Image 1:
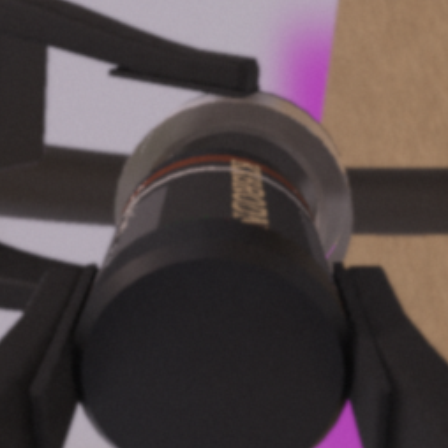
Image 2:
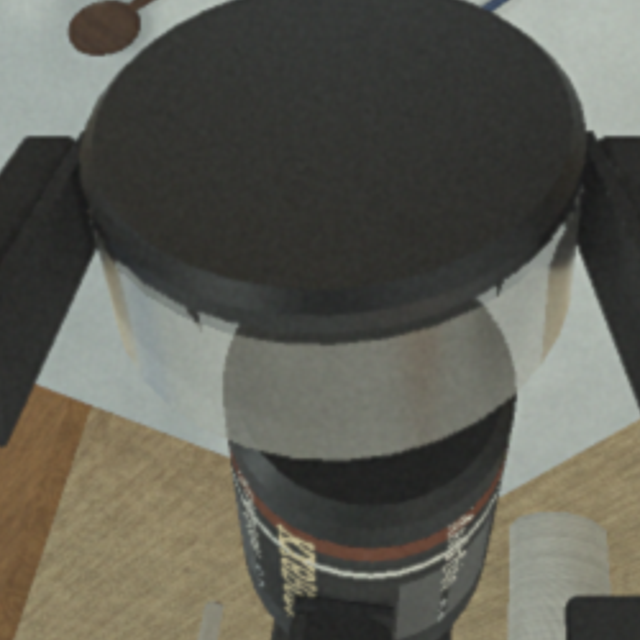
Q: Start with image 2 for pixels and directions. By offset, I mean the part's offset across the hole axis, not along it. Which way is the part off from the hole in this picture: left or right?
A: right
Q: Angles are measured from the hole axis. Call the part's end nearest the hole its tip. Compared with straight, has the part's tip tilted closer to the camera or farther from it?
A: Closer to the camera.
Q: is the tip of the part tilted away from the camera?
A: no
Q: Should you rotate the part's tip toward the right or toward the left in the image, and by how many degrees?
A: Toward the left, 3°
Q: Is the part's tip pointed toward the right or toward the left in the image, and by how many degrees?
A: Toward the right, 3°
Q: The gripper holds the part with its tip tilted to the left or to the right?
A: The tip is tilted to the right.
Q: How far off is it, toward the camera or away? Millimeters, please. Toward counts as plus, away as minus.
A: +1.3 mm
